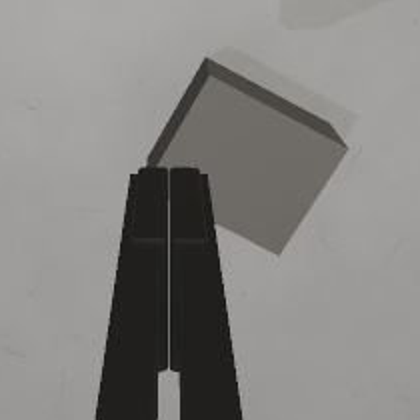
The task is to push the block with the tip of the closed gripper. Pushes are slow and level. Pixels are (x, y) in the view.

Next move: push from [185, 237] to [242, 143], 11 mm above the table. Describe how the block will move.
It slides along with almost no turn.
